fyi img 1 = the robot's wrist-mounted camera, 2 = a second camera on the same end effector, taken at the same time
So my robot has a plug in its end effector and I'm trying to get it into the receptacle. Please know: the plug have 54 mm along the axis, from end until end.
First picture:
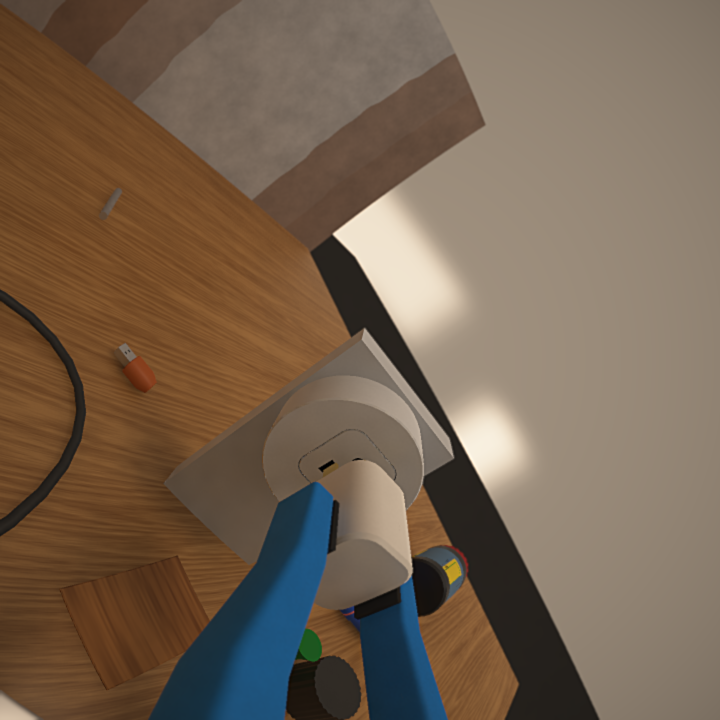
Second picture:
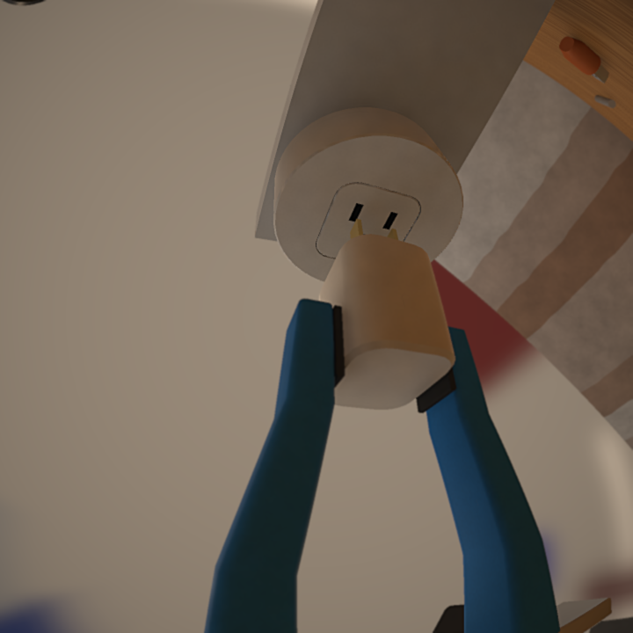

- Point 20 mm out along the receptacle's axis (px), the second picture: [378, 269]
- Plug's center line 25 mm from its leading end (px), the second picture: [374, 296]
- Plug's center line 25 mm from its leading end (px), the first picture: [349, 513]
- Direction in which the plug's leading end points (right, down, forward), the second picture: [0.00, -0.80, 0.60]
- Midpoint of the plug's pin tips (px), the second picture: [367, 240]
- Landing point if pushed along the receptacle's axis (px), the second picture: [365, 235]
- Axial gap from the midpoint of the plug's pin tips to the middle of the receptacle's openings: 3.2 mm
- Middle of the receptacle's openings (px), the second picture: [367, 228]
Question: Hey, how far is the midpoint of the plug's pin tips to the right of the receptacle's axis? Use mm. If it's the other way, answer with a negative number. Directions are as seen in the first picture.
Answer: +1.8
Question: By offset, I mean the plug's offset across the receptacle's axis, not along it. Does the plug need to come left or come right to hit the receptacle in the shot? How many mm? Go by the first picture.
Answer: Left, 1.8 mm
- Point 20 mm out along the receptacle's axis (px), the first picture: [341, 502]
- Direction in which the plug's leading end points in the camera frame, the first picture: [0.01, -0.36, 0.93]
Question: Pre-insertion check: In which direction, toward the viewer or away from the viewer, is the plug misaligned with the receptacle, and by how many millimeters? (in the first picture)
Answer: Toward the viewer, 2.6 mm
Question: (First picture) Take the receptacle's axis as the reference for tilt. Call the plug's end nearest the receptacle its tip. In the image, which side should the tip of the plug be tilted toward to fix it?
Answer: Right
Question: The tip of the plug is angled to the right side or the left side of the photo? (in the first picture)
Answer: It is angled to the left side.
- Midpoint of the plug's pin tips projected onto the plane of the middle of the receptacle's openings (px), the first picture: [352, 466]
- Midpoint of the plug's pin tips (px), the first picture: [351, 471]
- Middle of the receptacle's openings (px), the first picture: [346, 471]
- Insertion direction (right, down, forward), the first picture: [0.08, -0.33, 0.94]
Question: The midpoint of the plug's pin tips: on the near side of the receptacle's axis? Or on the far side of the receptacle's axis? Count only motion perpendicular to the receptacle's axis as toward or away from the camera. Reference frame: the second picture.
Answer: Far side
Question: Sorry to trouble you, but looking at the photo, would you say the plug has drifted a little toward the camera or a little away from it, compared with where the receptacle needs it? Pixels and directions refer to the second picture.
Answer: away
